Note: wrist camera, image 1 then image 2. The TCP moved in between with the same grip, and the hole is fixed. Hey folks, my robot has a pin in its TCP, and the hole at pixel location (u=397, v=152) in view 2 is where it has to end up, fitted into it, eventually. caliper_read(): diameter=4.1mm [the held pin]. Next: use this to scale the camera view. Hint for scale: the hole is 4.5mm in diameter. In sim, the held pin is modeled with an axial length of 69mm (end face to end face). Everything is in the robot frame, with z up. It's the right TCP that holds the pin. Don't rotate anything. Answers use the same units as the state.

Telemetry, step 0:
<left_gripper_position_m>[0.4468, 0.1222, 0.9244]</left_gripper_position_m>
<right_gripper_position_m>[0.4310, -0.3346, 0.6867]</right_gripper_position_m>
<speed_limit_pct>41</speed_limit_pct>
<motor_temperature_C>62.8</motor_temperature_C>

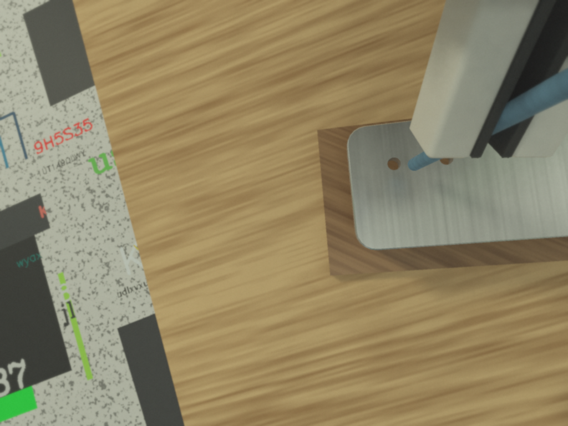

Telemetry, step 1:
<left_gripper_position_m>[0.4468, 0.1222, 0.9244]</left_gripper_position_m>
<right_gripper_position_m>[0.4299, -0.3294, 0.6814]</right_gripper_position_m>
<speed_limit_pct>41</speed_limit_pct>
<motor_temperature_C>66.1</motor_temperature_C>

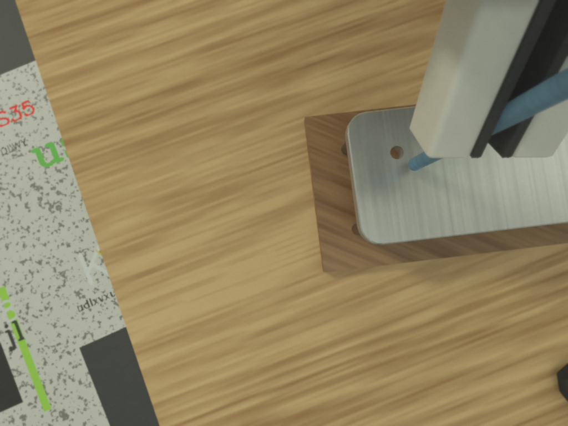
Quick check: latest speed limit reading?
41%
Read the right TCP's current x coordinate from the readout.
0.4299
